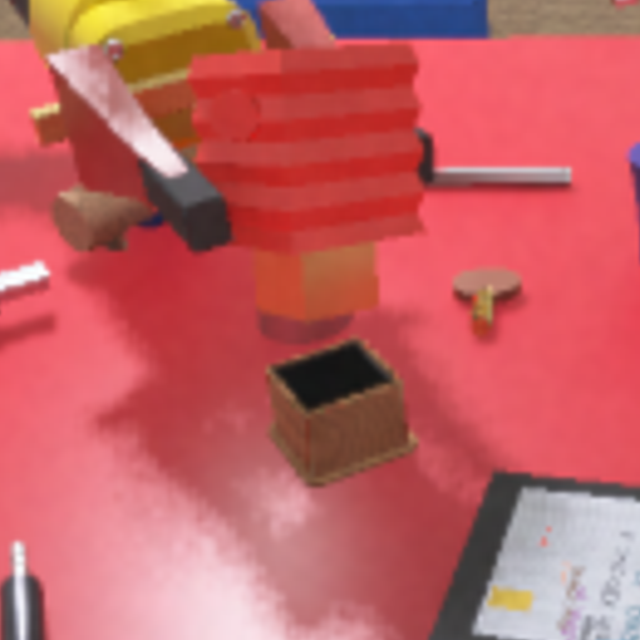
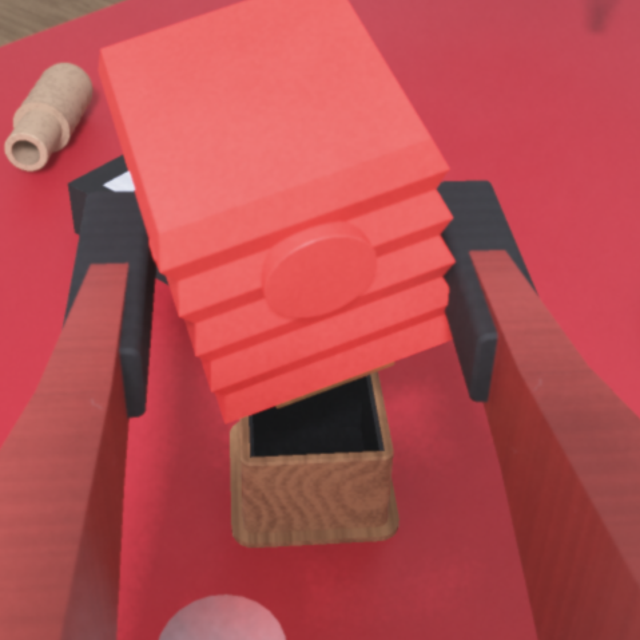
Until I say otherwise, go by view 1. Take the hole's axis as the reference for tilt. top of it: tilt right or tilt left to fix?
left

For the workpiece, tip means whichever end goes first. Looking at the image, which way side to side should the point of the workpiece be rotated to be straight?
Right

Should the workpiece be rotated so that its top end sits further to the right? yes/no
no

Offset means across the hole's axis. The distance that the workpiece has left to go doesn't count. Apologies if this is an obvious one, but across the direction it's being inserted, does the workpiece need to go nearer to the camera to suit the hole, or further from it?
nearer

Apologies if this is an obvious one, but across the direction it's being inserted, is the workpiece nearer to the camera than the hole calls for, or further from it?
further

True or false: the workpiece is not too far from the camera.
False

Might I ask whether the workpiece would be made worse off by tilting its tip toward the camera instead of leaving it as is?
Yes

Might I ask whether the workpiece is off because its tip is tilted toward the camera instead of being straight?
Yes

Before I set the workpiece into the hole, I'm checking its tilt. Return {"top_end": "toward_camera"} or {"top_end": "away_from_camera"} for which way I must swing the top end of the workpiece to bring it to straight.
{"top_end": "toward_camera"}

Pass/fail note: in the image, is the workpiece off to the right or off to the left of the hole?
Off to the left
